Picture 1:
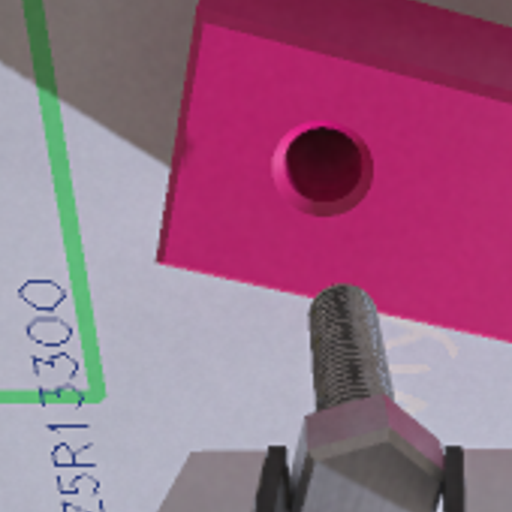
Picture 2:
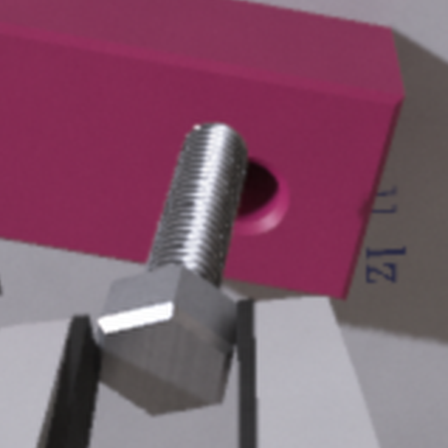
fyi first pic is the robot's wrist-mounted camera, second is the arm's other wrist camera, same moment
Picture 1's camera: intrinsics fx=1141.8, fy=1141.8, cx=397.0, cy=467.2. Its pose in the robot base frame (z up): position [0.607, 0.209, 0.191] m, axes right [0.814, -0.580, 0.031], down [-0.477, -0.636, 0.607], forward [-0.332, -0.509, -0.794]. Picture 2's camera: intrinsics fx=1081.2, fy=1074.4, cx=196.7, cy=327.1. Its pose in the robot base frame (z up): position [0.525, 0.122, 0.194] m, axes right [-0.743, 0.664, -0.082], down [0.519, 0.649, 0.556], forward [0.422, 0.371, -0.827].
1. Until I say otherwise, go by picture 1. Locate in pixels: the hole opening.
(323, 169)
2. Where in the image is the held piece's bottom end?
(342, 313)
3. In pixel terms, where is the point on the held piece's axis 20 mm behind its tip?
(354, 396)
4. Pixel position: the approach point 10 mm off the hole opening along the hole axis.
(321, 206)
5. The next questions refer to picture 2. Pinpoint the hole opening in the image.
(245, 196)
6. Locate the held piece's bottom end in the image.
(215, 150)
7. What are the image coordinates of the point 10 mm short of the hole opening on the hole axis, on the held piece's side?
(241, 232)
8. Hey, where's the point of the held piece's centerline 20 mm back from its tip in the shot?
(191, 247)
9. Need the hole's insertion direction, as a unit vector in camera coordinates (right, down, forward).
[0.08, -0.56, 0.83]
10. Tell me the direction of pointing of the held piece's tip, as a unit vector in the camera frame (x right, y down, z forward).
[0.14, -0.63, 0.76]
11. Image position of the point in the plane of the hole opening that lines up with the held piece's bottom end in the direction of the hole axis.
(221, 111)
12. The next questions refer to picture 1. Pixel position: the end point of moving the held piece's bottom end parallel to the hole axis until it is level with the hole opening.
(343, 265)
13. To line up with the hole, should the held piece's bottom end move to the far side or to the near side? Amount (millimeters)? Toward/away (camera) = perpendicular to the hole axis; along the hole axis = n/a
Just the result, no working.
12.2 mm to the near side
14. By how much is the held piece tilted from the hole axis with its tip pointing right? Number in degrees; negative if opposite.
-3.6
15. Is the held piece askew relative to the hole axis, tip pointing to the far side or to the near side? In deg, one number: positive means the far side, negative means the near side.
5.7
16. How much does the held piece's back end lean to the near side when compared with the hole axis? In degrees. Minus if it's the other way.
5.7
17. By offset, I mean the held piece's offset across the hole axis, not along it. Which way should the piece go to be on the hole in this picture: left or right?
left
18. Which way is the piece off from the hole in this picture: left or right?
right
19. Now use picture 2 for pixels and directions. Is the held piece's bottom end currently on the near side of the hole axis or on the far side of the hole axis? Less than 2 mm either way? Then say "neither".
Near side
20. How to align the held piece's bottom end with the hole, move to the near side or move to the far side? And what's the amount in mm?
11.7 mm to the far side
